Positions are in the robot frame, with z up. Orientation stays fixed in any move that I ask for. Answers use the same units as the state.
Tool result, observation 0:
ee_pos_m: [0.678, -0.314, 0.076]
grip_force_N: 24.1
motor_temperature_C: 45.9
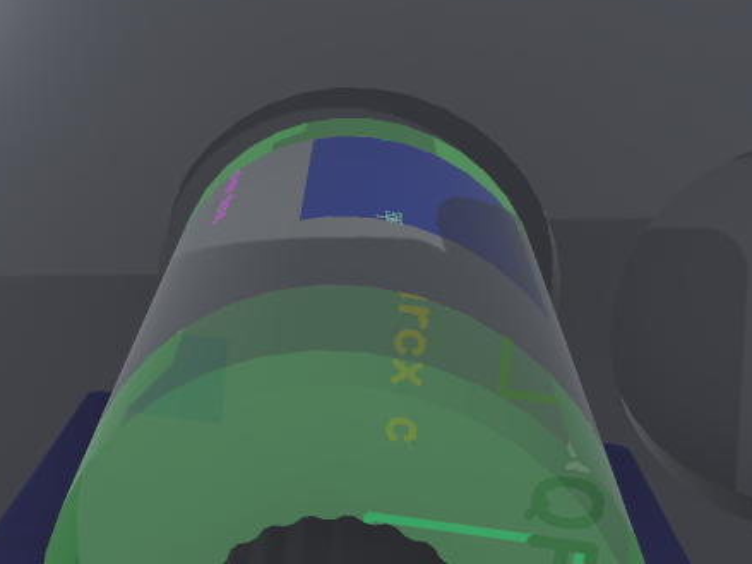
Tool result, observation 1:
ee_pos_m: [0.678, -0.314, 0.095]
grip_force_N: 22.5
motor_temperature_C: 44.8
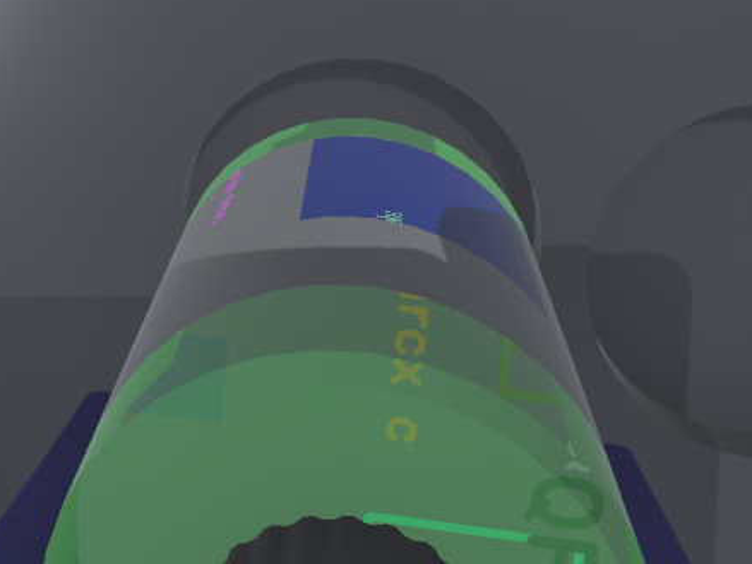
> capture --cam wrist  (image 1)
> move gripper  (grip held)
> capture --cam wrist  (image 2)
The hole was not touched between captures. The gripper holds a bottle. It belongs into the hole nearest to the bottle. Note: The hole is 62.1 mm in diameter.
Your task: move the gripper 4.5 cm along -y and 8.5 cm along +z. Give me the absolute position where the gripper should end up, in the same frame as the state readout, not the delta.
[0.678, -0.359, 0.180]
